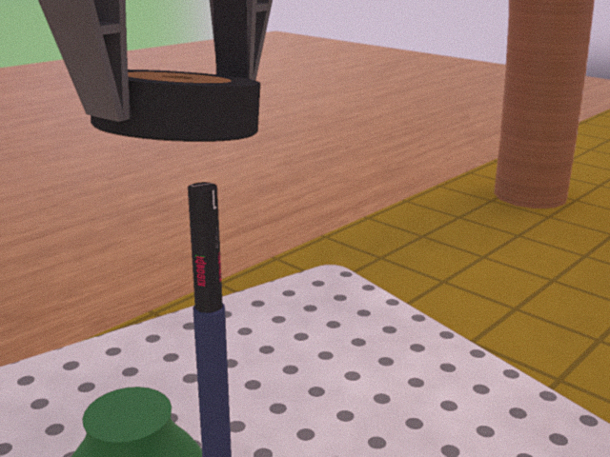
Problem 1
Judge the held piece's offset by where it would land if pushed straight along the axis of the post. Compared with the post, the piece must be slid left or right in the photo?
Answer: Right

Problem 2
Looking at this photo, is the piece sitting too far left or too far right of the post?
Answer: It's sitting too far left.

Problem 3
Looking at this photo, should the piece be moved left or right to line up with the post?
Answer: It should be moved right.

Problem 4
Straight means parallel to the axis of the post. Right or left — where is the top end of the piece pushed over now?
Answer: It is pushed over to the right.

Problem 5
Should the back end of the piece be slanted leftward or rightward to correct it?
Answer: It should be slanted leftward.

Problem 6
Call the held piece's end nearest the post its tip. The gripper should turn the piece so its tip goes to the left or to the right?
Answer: So the tip goes to the right.

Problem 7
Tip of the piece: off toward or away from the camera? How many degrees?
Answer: Toward, 7°

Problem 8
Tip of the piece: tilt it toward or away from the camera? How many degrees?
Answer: Away, 7°

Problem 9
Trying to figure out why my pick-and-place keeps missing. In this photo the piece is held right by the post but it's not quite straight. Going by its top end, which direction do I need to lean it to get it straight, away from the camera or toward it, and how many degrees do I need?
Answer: Toward the camera, 7°

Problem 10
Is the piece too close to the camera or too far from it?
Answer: Too far

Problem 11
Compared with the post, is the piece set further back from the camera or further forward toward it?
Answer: Further back
